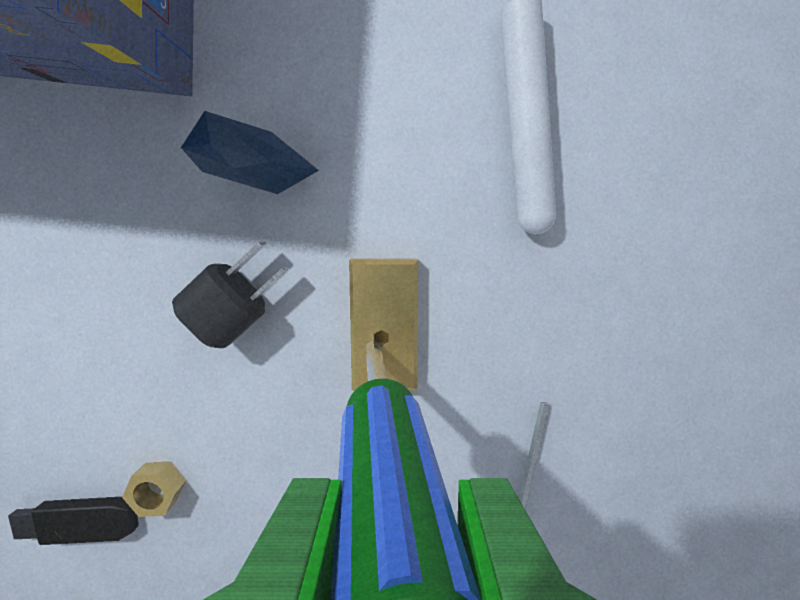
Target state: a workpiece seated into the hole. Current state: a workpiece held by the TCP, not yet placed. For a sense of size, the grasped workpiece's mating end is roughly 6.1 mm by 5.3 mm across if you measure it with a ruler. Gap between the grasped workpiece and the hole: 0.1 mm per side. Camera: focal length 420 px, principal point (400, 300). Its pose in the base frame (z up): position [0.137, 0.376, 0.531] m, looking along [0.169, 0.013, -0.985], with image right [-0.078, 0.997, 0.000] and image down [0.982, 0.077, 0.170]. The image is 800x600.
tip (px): (373, 347)
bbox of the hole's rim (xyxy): [374, 330, 388, 345]
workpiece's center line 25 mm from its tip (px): (376, 371)
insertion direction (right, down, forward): [0.00, -0.17, 0.99]
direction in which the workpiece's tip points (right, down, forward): [-0.10, -0.22, 0.97]
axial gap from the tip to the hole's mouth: 0 mm
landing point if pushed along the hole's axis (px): (373, 346)

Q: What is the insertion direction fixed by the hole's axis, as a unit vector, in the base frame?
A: [0.00, 0.00, -1.00]

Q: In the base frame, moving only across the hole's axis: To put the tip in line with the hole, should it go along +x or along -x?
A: -x

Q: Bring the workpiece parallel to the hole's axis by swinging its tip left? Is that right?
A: no

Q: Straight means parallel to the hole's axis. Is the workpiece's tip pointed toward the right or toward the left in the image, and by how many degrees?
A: Toward the left, 6°

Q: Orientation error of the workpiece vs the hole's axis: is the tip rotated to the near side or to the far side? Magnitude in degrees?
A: 2 deg to the near side

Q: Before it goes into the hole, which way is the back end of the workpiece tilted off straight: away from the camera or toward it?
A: The back end is tilted 2° away from the camera.

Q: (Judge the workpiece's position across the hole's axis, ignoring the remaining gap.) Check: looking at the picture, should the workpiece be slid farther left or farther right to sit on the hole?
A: Farther right

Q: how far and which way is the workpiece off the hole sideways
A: 2 mm left

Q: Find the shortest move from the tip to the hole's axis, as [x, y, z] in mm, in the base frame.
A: [-3.8, 2.8, 0.0]

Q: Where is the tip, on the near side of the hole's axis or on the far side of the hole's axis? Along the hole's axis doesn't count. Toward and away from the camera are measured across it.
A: far side

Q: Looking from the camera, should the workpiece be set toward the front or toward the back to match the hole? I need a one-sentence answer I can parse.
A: It should be set toward the front.

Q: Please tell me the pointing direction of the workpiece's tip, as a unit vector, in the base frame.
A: [-0.04, -0.11, -0.99]

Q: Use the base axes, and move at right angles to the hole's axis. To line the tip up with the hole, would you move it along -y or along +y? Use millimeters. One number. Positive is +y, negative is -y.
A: 3
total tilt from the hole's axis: 7 deg
